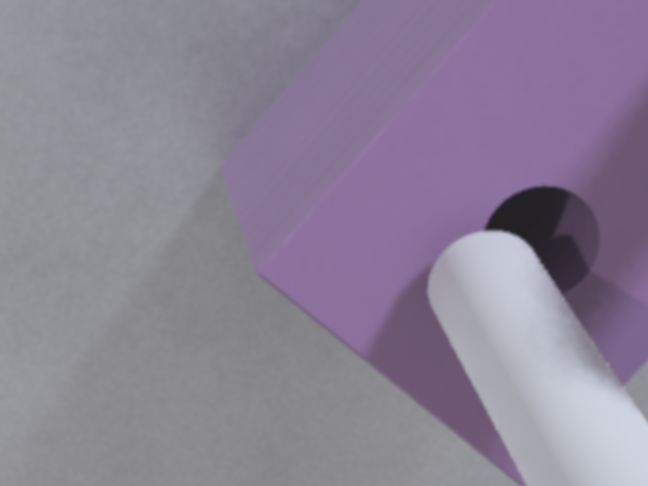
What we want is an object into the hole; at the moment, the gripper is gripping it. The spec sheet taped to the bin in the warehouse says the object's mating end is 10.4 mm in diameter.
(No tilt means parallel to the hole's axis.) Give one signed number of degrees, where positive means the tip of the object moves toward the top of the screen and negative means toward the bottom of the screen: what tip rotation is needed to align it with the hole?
-13

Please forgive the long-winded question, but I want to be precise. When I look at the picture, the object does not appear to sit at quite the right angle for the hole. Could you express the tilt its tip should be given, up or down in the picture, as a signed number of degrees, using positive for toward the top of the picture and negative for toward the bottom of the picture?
-13°

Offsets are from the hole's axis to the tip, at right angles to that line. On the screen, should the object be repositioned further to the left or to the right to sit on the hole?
It should be repositioned further to the right.

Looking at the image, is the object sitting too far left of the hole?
Yes

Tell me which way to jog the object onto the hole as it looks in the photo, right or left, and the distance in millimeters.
Right, 5.7 millimeters

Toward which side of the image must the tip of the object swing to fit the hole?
Right

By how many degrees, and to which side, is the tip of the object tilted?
6° to the left

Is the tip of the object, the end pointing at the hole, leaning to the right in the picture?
No

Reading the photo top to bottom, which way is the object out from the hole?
Toward the bottom
